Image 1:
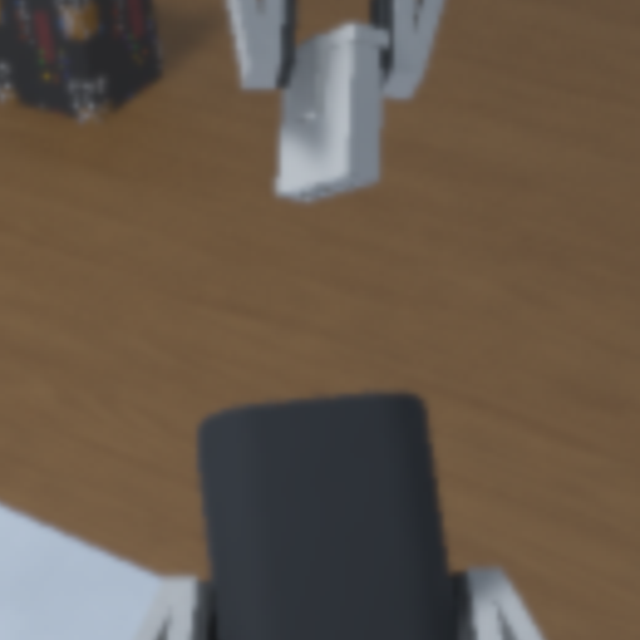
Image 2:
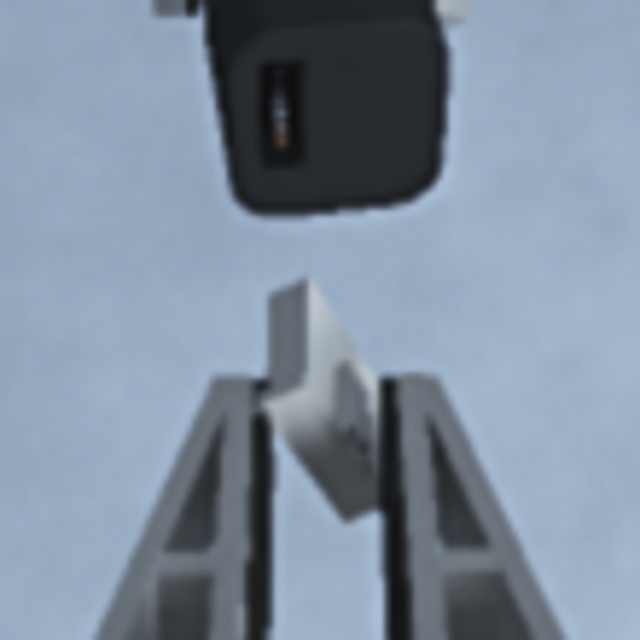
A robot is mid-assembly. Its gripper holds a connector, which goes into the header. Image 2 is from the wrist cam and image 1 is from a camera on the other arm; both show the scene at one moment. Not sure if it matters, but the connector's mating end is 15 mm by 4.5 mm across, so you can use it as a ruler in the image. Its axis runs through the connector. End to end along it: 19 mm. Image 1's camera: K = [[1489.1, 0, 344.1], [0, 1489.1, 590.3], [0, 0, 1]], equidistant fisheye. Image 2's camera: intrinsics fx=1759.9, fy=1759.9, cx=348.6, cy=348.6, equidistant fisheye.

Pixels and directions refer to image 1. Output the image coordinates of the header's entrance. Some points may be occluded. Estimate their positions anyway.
(364, 417)
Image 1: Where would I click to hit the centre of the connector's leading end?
(327, 189)
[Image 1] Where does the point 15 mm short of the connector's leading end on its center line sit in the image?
(332, 72)
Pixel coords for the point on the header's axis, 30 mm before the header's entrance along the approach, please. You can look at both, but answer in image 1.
(331, 175)
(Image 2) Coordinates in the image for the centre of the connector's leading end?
(324, 337)
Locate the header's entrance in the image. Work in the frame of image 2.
(282, 116)
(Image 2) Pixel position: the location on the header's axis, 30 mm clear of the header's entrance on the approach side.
(323, 310)
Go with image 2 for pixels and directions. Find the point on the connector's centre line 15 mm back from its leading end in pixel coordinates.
(325, 431)
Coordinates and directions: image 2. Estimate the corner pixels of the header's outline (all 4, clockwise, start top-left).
(258, 63), (305, 58), (305, 165), (260, 170)
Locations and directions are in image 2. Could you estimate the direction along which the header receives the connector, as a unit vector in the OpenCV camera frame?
[-0.16, -0.73, 0.66]
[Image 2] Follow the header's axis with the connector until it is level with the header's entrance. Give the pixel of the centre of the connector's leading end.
(284, 143)
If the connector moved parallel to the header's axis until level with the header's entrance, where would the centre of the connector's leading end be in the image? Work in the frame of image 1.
(359, 426)
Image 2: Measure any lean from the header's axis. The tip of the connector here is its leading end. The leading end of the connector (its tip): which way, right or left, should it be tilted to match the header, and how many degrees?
Left, 7°
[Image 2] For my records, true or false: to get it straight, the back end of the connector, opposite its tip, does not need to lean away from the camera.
False
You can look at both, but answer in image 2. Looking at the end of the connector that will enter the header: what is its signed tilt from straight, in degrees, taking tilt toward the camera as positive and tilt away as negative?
-12°
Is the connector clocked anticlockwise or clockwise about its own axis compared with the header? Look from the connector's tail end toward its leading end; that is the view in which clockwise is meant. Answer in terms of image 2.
anticlockwise
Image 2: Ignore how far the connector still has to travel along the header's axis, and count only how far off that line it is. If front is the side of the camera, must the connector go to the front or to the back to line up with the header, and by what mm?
To the front, 4.1 mm.
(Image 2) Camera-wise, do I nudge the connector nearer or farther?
nearer
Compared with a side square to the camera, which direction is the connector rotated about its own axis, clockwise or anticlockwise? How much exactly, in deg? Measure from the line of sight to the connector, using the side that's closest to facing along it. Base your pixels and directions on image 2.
anticlockwise, 28°
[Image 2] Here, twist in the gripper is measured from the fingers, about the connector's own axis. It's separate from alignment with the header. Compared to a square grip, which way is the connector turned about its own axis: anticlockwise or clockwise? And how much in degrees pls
anticlockwise, 28°
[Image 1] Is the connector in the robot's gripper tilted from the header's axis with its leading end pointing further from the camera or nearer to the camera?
further
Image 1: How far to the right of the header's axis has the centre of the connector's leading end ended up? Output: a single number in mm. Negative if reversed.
-0.7
